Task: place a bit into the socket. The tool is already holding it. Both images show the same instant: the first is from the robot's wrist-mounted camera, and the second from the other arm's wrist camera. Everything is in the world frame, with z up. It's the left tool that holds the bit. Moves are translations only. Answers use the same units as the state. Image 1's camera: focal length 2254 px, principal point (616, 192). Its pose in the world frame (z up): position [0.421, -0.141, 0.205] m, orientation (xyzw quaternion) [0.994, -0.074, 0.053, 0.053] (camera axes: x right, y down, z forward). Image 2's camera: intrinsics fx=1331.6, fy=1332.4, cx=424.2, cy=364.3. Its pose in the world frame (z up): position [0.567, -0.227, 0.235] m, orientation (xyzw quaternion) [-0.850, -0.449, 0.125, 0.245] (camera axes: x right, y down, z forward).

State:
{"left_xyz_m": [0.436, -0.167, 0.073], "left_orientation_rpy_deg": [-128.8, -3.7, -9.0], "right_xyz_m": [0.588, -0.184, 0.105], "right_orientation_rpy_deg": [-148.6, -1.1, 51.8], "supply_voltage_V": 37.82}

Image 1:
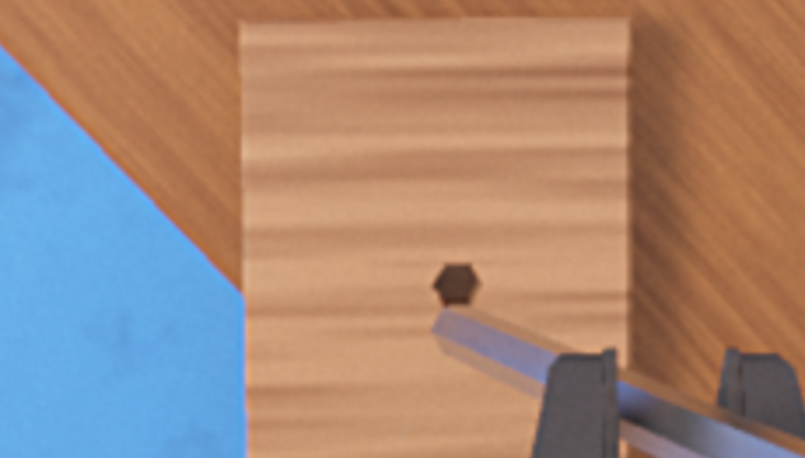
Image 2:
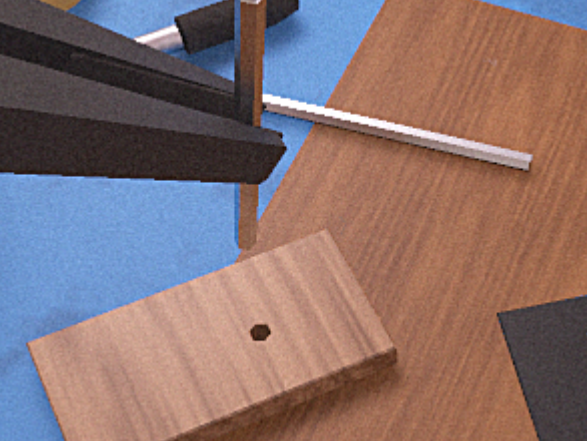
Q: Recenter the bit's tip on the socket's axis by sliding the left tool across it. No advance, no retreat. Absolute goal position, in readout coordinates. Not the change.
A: [0.437, -0.168, 0.073]
